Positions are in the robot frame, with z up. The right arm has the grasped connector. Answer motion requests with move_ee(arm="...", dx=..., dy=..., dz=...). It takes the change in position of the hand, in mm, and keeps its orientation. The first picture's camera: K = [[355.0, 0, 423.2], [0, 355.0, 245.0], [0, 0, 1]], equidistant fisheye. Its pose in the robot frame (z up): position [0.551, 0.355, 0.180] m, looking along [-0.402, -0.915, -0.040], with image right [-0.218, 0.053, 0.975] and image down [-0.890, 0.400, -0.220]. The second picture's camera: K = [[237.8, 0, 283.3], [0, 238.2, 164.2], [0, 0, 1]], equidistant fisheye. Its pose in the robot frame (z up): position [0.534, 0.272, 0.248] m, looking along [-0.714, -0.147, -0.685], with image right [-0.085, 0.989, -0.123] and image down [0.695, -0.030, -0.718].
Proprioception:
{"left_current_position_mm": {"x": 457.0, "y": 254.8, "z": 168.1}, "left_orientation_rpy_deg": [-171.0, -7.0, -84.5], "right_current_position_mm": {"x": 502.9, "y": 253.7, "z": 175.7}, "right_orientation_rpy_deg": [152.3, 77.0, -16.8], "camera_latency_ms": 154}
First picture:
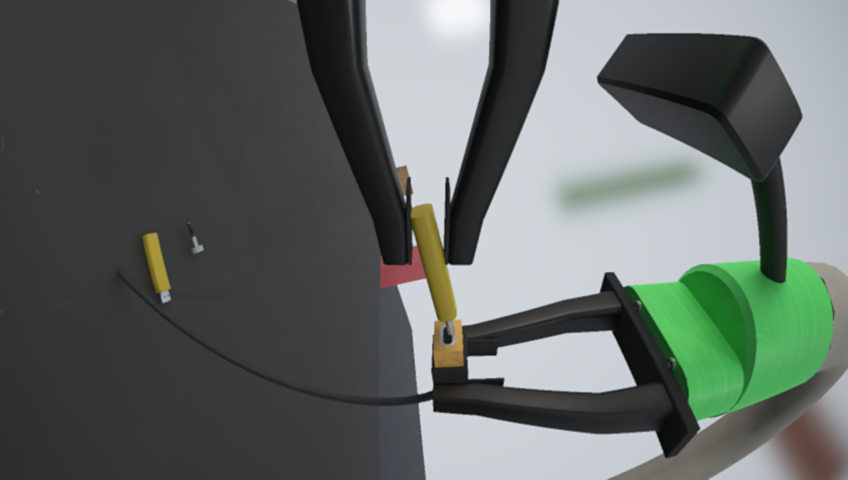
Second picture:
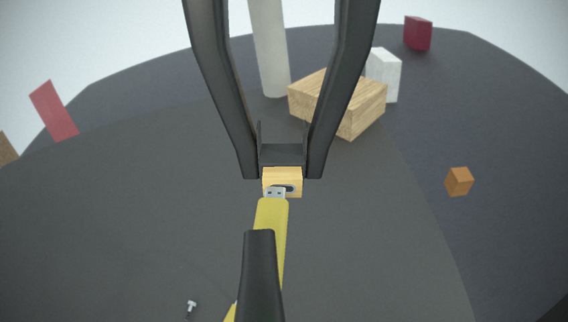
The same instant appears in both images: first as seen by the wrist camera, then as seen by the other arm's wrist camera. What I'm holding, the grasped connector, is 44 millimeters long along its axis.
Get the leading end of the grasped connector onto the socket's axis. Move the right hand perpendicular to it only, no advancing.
move_ee(arm="right", dx=-0.1, dy=2.5, dz=-1.6)
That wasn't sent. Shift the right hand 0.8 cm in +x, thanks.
move_ee(arm="right", dx=8.0, dy=0.0, dz=0.0)
